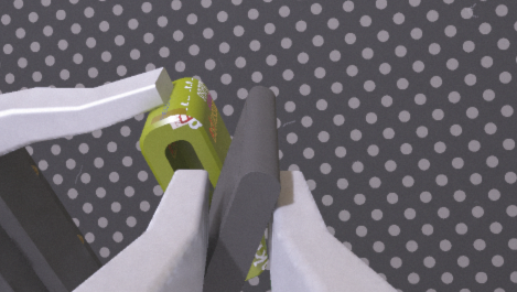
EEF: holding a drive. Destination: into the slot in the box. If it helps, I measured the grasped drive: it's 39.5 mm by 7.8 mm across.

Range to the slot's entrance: 15.9 cm
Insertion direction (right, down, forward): [-0.09, -0.36, 0.93]
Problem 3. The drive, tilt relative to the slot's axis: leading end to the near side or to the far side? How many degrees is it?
Far side, 2°
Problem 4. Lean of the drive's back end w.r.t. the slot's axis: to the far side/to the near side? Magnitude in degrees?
Near side, 2°
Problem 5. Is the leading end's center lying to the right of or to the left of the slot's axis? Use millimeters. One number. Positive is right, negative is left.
11
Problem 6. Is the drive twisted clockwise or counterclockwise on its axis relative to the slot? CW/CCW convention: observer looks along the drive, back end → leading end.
Clockwise
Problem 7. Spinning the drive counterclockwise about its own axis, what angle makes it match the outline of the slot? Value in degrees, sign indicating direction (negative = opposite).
41
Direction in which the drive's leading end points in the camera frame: [-0.02, -0.32, 0.95]
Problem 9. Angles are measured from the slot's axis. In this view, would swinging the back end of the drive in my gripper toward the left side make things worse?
Yes
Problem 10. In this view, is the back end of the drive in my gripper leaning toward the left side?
Yes
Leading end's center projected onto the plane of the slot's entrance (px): (243, 147)
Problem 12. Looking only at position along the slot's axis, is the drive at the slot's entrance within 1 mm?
Yes
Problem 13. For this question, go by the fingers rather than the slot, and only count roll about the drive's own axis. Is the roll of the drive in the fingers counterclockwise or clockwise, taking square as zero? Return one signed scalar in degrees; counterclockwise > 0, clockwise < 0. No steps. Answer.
-17
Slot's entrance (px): (203, 197)
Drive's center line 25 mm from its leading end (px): (238, 190)
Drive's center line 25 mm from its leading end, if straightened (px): (246, 194)
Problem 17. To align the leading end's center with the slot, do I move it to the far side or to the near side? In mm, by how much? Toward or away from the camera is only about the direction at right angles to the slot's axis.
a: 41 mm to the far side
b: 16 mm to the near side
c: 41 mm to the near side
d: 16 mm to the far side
d
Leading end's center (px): (243, 148)
